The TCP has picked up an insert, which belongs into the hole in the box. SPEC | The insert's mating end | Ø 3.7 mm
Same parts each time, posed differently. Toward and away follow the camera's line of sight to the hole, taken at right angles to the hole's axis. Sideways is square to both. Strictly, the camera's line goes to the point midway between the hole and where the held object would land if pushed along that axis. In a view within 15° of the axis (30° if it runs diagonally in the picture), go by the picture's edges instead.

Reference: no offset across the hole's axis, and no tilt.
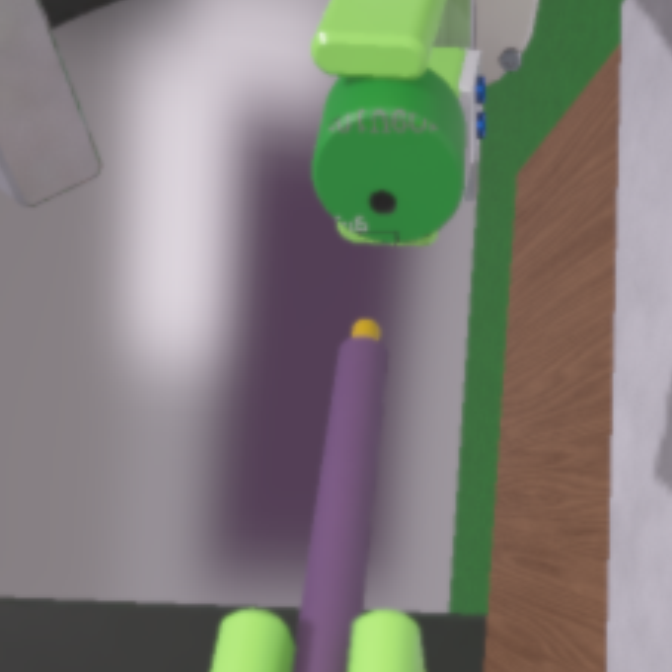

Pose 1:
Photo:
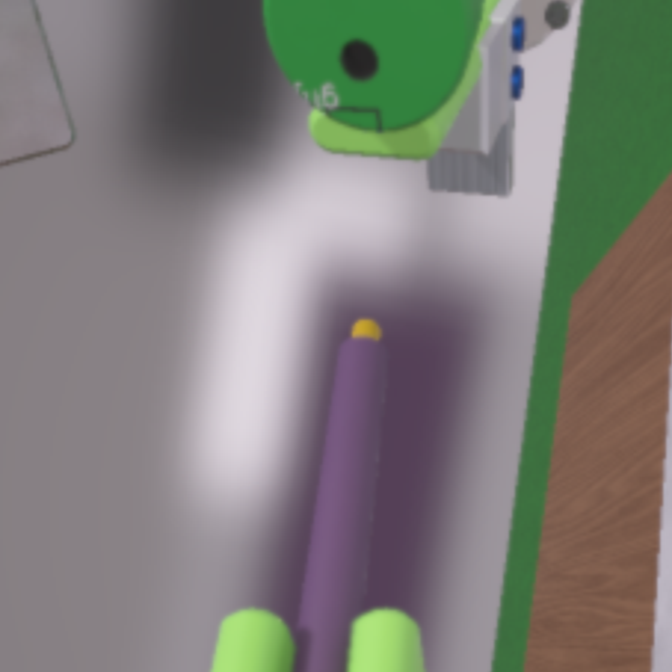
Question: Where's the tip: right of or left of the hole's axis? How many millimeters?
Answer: Right, 13.6 mm
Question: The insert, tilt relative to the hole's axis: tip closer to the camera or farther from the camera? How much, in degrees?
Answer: Closer, 7°
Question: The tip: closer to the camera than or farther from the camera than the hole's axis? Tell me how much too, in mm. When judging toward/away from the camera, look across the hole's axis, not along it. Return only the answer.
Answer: Farther, 31.8 mm
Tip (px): (367, 329)
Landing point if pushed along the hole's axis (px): (369, 320)

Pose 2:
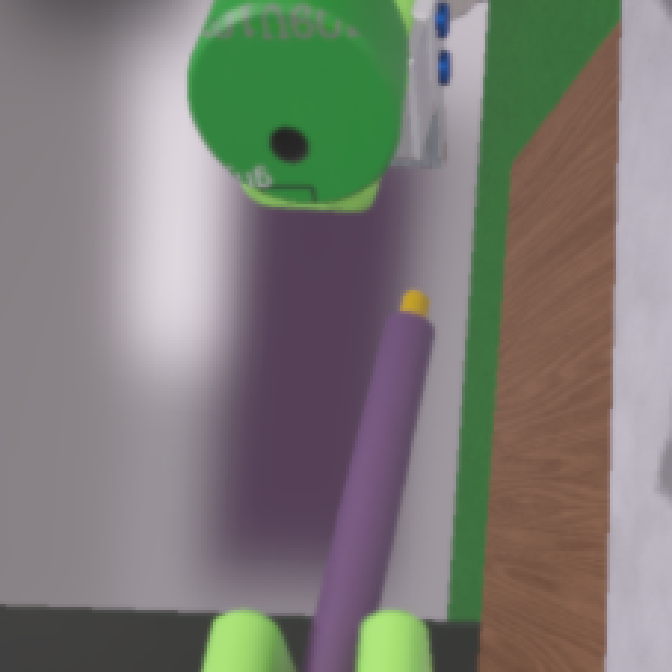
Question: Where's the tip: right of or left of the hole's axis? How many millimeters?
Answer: Right, 18.1 mm
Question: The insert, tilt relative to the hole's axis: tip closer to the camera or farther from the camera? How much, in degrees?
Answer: Closer, 9°
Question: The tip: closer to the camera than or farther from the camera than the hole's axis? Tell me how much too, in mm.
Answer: Farther, 18.0 mm
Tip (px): (416, 299)
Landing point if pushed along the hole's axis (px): (417, 295)

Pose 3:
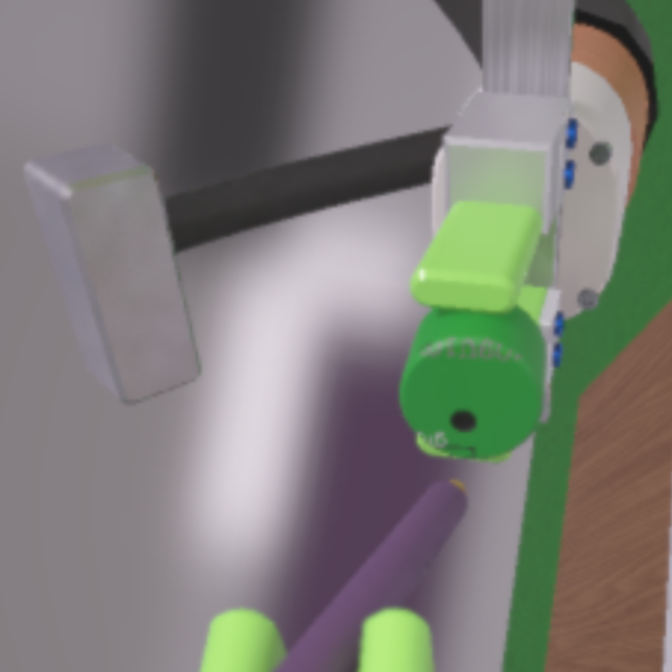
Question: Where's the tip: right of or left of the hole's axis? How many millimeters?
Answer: Right, 0.7 mm
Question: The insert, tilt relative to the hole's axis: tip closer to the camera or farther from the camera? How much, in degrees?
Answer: Farther, 18°
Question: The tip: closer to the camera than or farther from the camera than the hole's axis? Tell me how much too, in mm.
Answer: Farther, 4.0 mm
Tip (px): (454, 491)
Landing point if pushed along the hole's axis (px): (464, 441)

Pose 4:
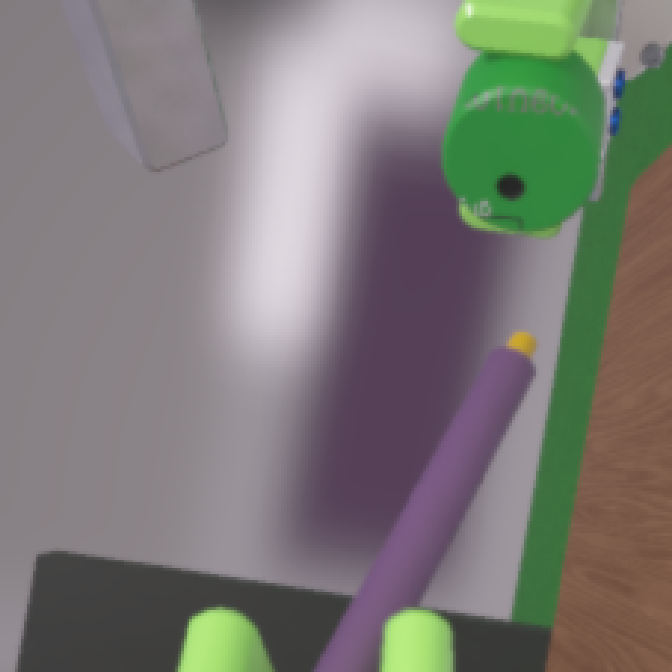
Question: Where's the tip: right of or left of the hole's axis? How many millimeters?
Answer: Right, 6.2 mm
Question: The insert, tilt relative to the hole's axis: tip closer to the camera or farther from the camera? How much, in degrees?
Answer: Closer, 3°
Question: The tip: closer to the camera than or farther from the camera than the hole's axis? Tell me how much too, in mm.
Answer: Farther, 3.9 mm
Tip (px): (524, 341)
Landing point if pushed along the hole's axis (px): (545, 216)

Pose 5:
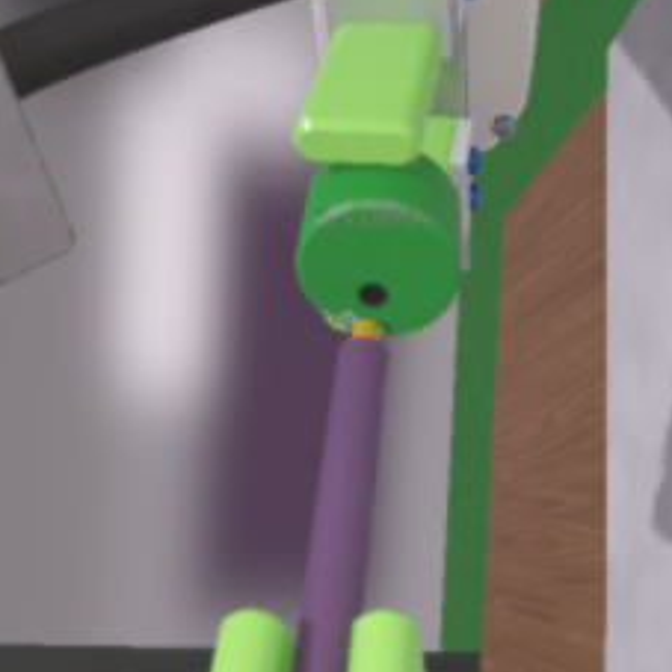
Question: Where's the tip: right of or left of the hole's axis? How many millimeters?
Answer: Left, 0.4 mm
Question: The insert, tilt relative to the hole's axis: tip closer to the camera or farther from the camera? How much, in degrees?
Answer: Closer, 2°
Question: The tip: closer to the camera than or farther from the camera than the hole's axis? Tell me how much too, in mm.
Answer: Closer, 1.6 mm
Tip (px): (367, 329)
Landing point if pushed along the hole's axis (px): (371, 286)

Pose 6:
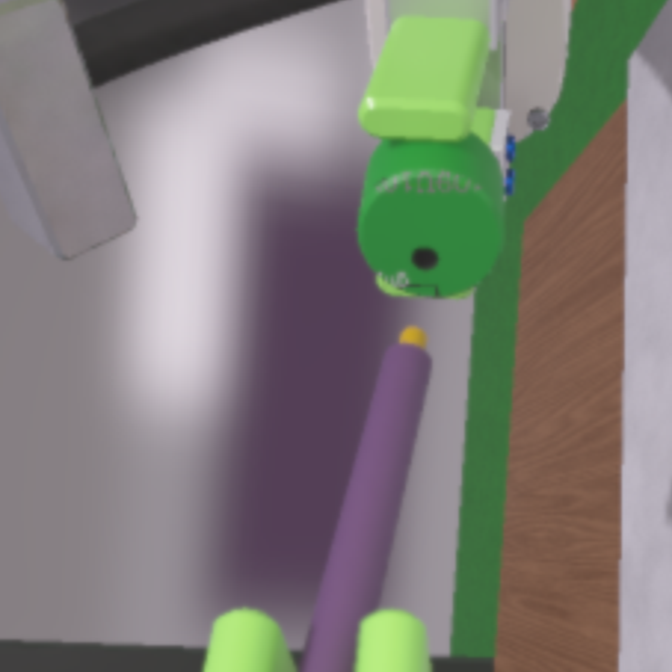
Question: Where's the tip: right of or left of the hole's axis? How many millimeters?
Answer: Left, 0.5 mm
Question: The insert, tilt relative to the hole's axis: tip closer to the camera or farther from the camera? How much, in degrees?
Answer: Closer, 2°
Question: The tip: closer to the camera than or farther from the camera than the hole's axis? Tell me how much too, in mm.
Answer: Closer, 5.5 mm
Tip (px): (414, 336)
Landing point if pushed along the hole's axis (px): (423, 229)

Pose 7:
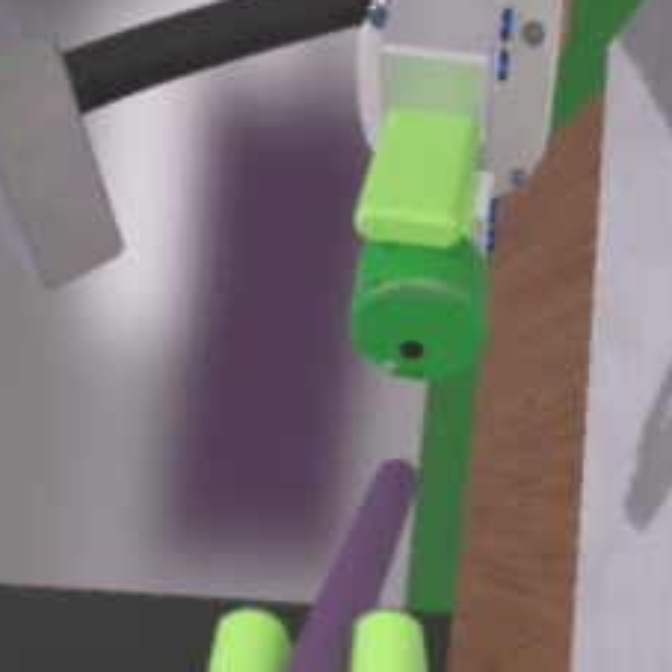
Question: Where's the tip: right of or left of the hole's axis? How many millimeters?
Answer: Left, 0.1 mm
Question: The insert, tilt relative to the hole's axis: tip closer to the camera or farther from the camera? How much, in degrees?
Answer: Farther, 29°
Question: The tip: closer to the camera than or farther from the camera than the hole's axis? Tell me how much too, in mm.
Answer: Closer, 1.1 mm
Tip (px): (402, 467)
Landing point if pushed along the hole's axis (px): (411, 346)
